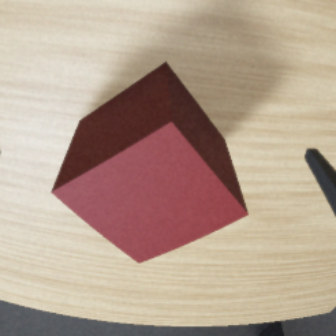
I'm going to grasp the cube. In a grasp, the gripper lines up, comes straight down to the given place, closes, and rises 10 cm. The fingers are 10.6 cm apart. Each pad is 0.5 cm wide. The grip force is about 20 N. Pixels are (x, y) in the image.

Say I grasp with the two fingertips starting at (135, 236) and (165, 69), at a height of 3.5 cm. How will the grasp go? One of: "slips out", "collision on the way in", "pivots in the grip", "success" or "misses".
success
